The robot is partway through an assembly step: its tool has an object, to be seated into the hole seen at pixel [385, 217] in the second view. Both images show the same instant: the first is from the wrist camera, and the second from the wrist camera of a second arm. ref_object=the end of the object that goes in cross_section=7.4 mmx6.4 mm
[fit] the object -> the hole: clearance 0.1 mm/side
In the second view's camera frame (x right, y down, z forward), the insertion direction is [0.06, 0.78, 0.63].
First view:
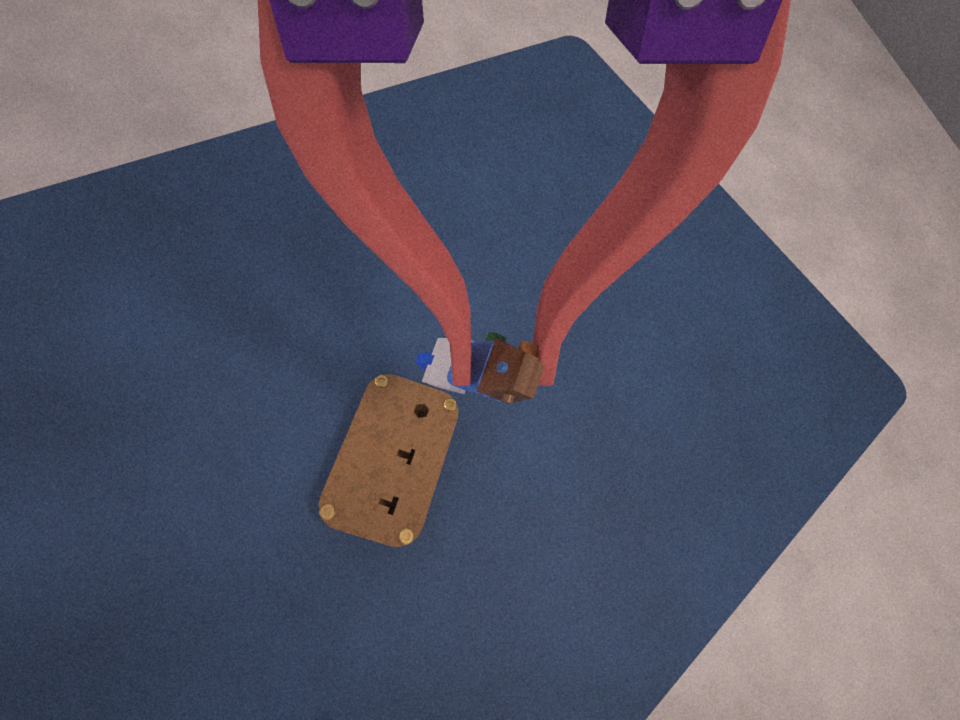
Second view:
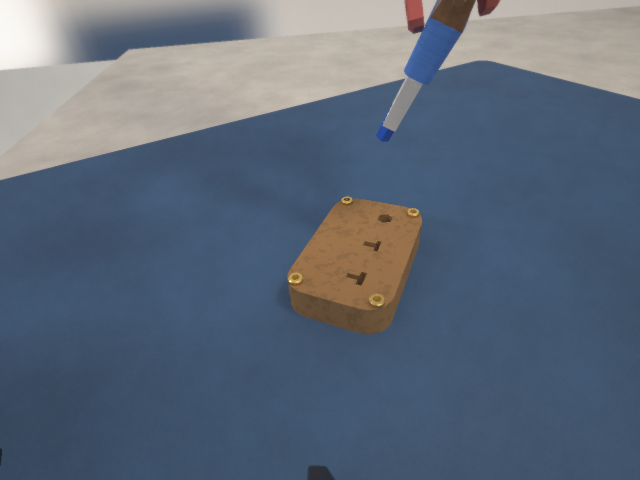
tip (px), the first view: x=423, y=360
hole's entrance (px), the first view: x=421, y=410
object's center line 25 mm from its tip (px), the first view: x=449, y=364
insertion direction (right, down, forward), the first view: [-0.21, 0.36, 0.91]
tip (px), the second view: x=383, y=136
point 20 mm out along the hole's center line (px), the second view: x=387, y=182
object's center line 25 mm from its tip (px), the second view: x=406, y=94
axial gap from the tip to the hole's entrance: 38.0 mm
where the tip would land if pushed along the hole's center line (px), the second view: x=379, y=205
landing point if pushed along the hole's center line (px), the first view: x=417, y=388
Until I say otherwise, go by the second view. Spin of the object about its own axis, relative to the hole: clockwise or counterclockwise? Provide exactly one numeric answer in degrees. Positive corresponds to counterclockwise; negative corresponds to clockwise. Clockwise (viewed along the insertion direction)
3
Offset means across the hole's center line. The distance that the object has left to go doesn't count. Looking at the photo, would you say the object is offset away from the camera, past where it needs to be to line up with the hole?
Yes
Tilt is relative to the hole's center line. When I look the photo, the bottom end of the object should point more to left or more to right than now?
right
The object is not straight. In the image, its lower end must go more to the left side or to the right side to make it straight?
right
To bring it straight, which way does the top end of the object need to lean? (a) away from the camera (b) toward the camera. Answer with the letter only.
a
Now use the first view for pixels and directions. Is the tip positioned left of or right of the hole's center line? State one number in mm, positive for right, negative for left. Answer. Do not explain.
-4.5
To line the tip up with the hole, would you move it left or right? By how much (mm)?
4.5 mm right
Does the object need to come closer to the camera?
Yes.
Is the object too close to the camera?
No.
